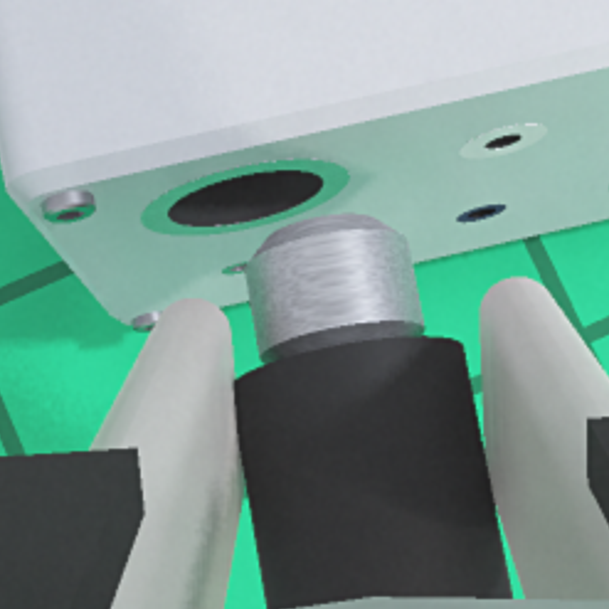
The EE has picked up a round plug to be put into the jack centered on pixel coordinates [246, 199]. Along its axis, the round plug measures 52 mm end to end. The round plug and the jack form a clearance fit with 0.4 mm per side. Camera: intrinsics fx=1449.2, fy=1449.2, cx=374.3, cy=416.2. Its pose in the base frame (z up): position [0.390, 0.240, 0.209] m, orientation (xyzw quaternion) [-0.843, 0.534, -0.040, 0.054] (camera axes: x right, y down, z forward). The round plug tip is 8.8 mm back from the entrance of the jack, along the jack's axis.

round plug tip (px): [322, 234]
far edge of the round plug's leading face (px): [324, 250]
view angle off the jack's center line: 73.2°
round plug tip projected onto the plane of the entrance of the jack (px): [302, 150]
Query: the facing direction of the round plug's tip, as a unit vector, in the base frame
[0.81, 0.58, -0.04]
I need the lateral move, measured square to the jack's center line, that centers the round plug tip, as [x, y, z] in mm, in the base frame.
[-4.2, 5.3, -11.9]
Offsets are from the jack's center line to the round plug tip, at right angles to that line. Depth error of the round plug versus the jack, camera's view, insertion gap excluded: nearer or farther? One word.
nearer
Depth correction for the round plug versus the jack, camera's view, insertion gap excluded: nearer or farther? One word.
farther
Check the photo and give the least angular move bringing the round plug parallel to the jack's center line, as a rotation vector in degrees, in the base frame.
[1, -2, 3]
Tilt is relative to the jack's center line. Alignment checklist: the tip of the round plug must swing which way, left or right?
left
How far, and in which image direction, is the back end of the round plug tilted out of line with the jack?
2.9° to the left
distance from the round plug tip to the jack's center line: 13.7 mm
